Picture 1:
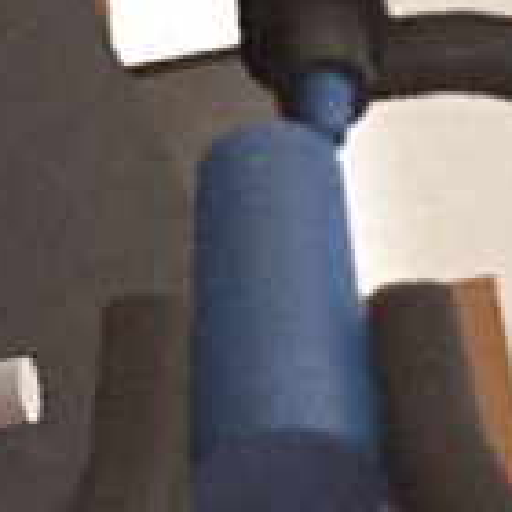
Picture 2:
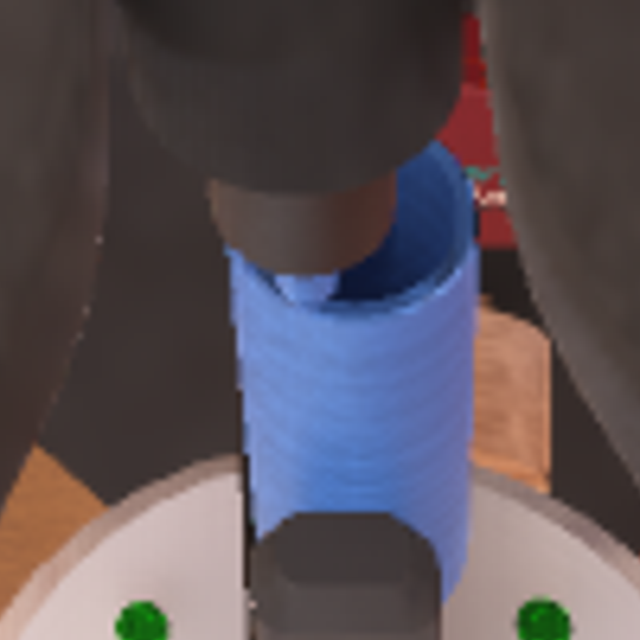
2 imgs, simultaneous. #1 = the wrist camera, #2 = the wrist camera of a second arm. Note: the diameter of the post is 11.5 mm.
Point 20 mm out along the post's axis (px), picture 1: [352, 265]

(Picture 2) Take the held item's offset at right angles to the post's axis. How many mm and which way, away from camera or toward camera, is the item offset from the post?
7 mm away from the camera.

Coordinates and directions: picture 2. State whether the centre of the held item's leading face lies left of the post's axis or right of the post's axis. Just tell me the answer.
Right

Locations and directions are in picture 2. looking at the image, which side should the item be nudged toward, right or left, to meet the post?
left
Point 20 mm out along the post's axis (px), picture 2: [317, 456]
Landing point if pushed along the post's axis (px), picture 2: [349, 186]
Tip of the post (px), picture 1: [331, 140]

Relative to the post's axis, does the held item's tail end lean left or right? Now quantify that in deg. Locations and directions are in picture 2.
0 deg
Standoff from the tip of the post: 2 mm
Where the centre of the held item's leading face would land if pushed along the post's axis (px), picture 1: [268, 168]
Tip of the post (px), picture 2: [307, 280]
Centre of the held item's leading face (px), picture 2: [350, 209]
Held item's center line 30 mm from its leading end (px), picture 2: [358, 453]
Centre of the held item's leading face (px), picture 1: [269, 182]
